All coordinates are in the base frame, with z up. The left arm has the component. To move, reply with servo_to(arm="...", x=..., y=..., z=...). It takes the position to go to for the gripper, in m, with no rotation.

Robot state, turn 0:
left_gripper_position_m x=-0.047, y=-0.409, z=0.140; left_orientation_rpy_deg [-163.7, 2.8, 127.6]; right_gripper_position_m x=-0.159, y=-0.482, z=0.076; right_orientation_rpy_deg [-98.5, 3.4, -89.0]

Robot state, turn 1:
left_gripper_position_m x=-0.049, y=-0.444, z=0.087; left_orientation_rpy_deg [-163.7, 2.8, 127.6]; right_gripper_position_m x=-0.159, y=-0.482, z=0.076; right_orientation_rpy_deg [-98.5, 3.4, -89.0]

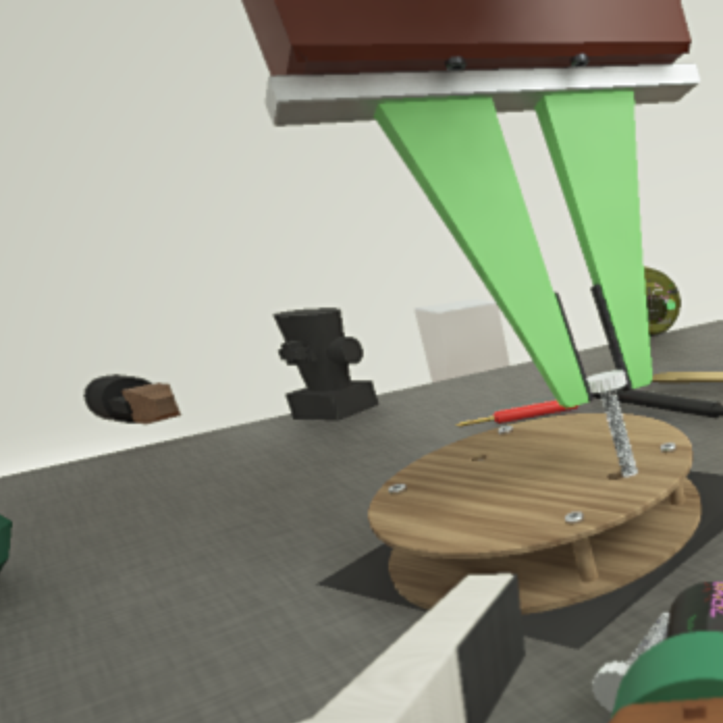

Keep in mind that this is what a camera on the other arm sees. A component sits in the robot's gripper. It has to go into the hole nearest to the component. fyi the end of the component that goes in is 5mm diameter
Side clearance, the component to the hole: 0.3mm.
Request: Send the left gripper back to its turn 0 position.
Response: servo_to(arm="left", x=-0.047, y=-0.409, z=0.140)
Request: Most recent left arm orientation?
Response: [-163.7, 2.8, 127.6]
